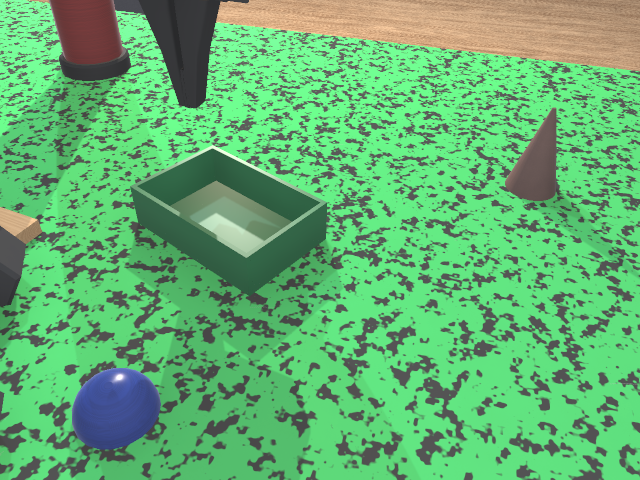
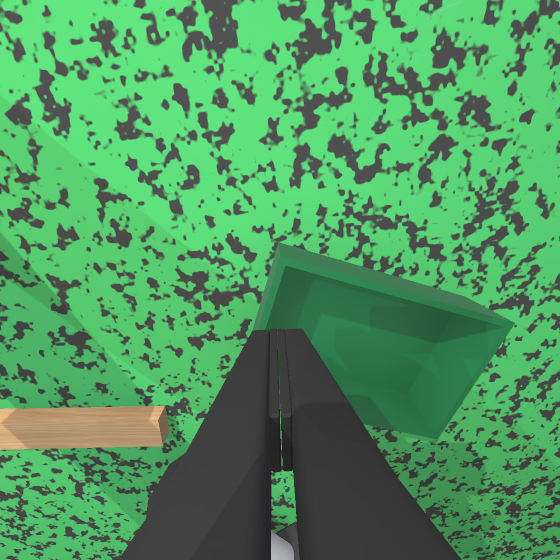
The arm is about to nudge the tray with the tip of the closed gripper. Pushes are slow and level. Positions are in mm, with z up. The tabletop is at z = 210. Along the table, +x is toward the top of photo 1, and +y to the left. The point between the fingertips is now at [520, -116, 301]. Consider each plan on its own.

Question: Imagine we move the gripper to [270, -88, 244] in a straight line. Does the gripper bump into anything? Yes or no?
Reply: No

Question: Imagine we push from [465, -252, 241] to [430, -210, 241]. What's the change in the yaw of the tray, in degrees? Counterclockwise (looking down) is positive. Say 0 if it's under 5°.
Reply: -20

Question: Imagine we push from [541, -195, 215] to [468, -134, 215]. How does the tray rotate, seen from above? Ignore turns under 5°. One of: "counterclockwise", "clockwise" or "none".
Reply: counterclockwise

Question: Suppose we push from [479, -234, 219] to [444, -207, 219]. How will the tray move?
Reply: It slides, and turns clockwise by about 15° (seen from above).

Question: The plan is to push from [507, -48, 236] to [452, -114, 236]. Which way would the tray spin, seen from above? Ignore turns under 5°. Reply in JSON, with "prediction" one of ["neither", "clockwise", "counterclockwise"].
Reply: {"prediction": "counterclockwise"}

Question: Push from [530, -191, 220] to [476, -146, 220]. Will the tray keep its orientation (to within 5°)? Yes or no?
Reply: No

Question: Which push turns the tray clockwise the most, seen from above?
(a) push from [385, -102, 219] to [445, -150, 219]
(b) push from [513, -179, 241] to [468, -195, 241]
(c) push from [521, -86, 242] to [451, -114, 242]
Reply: (b)
